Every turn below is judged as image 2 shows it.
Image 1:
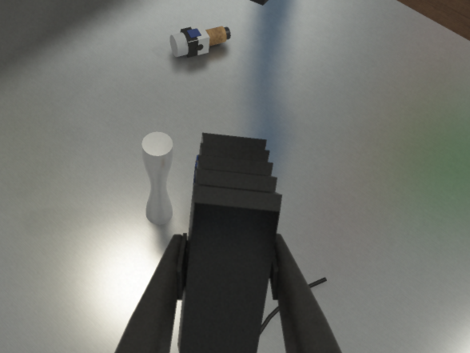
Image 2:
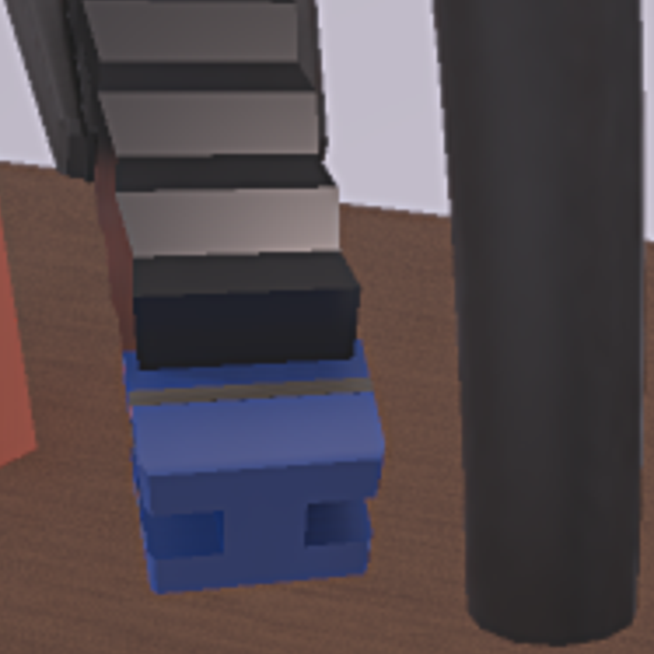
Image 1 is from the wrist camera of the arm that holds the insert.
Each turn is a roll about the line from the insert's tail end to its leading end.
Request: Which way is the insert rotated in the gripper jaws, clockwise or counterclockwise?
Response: Counterclockwise

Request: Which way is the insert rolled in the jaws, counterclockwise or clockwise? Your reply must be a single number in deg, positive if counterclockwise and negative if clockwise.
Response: +6.9
